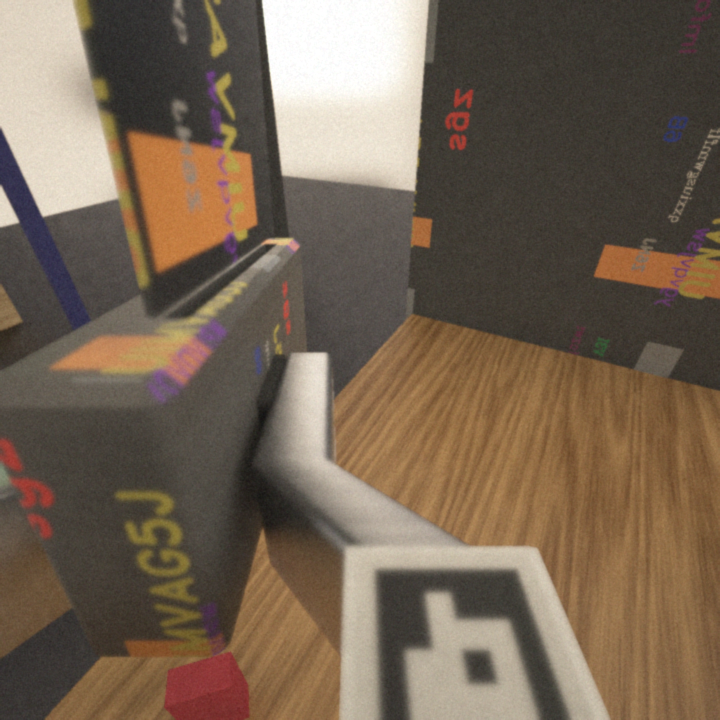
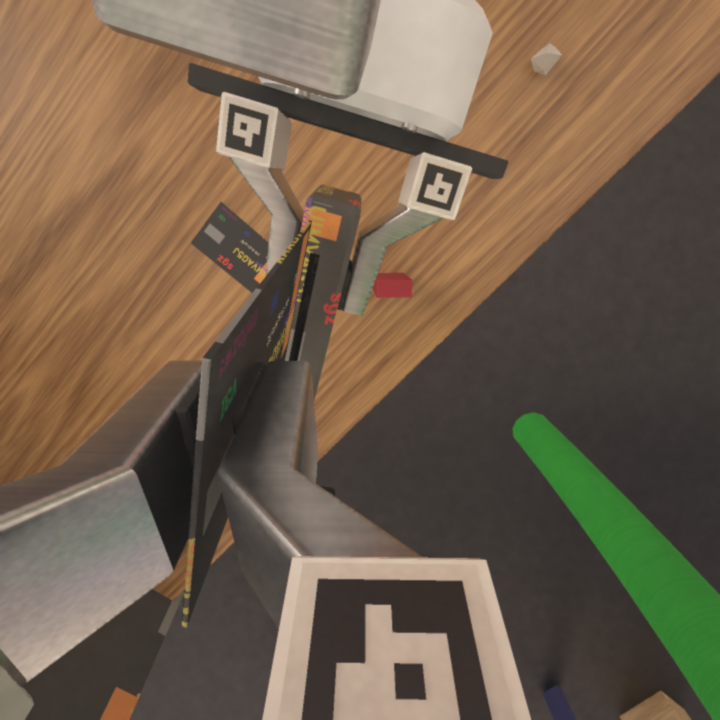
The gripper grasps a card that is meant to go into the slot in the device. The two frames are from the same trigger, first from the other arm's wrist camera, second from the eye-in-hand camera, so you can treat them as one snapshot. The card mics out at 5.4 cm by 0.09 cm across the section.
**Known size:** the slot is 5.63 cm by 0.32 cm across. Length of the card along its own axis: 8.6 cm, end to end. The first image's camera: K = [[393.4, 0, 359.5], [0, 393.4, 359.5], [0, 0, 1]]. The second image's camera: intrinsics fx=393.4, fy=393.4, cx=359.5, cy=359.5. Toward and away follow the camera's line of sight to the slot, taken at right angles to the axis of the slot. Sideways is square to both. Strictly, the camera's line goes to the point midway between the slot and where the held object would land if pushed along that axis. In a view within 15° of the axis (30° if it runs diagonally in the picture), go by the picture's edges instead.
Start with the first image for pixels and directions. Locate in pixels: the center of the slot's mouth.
[240, 267]

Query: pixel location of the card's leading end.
[236, 260]

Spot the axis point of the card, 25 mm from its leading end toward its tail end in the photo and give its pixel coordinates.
[211, 58]

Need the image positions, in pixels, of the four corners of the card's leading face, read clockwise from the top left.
[154, 314], [268, 236], [273, 236], [163, 314]

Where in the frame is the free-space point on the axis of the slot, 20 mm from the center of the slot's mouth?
[224, 143]

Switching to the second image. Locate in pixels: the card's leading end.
[294, 303]

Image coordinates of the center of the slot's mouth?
[299, 331]

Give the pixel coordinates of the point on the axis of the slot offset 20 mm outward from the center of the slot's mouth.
[289, 358]

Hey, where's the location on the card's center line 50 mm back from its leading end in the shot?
[257, 384]

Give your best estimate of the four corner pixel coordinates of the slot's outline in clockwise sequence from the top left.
[310, 252], [320, 254], [290, 396], [281, 394]

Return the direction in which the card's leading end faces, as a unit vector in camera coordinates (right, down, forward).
[0.02, -0.48, 0.88]

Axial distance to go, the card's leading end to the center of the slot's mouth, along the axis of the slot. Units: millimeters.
3.6 mm

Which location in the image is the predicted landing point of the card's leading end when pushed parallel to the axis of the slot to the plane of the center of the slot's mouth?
[296, 299]

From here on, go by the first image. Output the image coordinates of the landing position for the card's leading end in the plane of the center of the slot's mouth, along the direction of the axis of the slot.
[239, 283]

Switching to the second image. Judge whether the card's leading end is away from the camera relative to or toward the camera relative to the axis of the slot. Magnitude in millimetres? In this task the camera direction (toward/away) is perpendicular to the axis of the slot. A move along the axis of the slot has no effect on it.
Toward, 10.9 mm

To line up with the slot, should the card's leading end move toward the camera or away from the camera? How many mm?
Away, 10.9 mm

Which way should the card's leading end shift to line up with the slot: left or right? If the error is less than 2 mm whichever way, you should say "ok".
Right

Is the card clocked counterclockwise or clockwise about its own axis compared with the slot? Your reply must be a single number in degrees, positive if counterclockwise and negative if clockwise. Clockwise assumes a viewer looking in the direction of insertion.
0.0

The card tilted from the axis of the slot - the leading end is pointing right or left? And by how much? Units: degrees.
Right, 0.5°

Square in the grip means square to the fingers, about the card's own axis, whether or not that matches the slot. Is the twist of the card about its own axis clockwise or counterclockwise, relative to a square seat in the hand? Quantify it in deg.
Clockwise, 15.2°

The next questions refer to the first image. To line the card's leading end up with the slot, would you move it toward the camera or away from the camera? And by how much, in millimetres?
Away, 11.8 mm

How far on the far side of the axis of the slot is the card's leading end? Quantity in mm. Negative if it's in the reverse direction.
-11.8
